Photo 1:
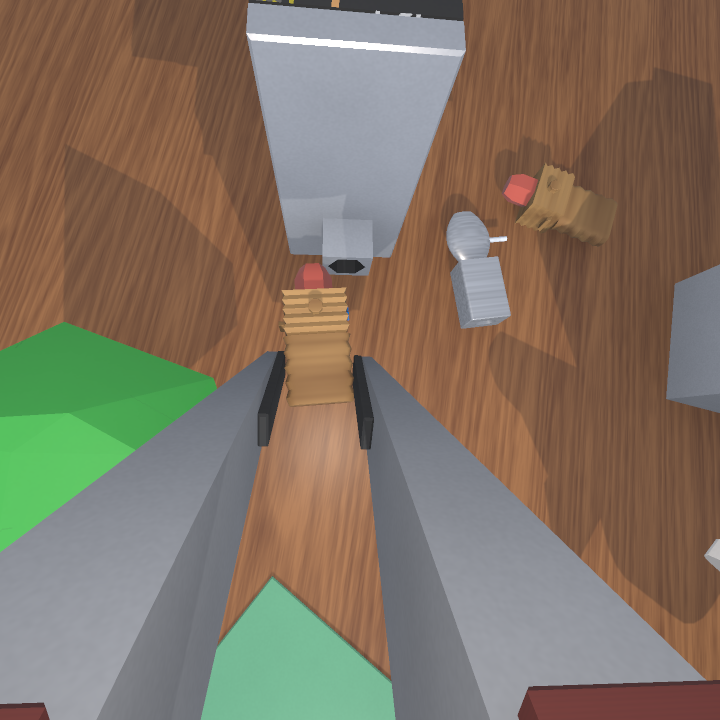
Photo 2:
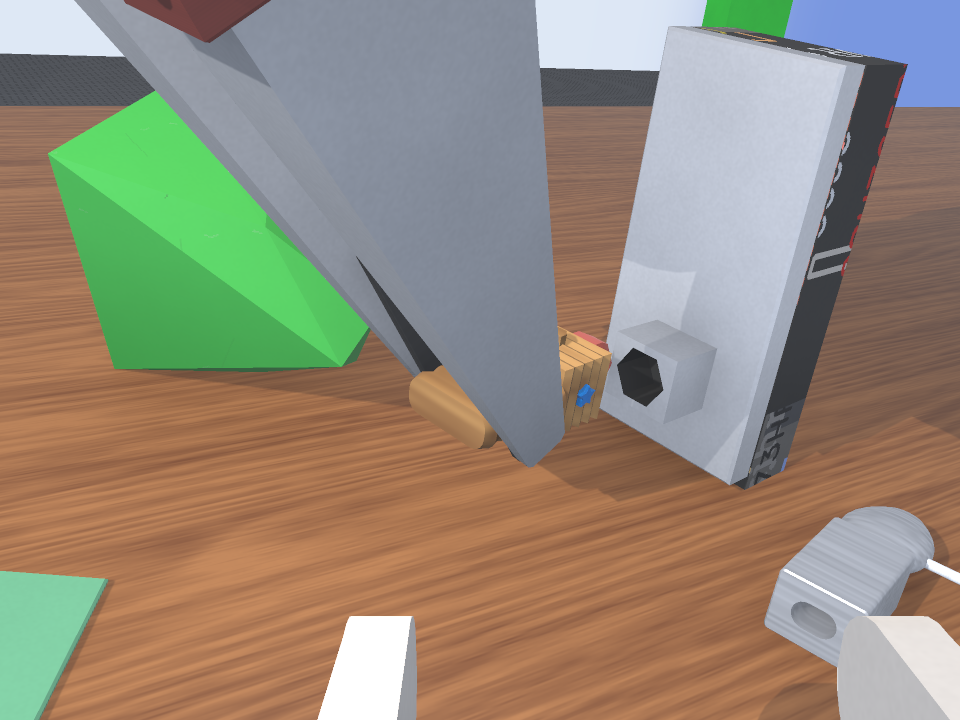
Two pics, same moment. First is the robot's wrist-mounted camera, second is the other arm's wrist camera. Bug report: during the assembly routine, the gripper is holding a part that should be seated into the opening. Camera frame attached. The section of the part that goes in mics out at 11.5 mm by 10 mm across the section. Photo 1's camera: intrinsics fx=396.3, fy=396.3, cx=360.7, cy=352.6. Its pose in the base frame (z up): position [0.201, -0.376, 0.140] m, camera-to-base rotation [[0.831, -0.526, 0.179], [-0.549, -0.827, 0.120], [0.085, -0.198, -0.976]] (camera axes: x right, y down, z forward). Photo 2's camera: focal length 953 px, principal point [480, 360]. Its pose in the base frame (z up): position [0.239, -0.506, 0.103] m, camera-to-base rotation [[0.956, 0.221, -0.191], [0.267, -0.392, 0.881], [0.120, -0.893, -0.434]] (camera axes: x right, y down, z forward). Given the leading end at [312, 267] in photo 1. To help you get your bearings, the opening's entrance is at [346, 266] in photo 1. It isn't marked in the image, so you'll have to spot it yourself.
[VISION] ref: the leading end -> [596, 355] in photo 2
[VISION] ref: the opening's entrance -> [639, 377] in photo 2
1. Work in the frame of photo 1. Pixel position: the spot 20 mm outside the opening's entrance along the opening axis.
[346, 327]

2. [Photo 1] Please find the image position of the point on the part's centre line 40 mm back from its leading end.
[320, 395]

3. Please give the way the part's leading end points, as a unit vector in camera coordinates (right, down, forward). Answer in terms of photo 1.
[-0.09, -0.98, 0.19]

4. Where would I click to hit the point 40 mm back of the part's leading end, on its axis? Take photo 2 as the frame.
[455, 408]

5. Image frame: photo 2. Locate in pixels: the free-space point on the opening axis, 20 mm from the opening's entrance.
[568, 401]

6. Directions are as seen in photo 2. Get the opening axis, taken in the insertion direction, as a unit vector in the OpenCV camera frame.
[0.75, -0.21, 0.63]

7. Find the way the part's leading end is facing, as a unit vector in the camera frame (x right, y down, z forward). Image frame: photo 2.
[0.69, -0.24, 0.68]

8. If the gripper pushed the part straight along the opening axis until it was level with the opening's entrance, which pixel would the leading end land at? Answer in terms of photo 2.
[599, 354]

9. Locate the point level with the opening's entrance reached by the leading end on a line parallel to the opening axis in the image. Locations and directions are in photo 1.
[312, 265]

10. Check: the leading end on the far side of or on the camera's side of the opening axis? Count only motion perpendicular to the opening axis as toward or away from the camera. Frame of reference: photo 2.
Far side

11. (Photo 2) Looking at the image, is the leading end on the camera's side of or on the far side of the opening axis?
Far side

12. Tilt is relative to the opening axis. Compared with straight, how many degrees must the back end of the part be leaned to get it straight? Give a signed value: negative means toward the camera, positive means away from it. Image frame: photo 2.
+4°

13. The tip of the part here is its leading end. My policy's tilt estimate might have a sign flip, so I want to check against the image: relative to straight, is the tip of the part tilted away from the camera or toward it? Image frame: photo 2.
The tip is tilted away from the camera.

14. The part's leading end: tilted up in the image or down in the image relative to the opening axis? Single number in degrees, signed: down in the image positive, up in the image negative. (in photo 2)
-3

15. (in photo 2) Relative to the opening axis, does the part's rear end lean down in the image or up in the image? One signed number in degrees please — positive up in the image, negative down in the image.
-3

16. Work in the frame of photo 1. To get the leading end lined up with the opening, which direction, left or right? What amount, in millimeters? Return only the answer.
Right, 10.7 mm

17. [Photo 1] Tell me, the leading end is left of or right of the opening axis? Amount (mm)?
Left, 10.7 mm
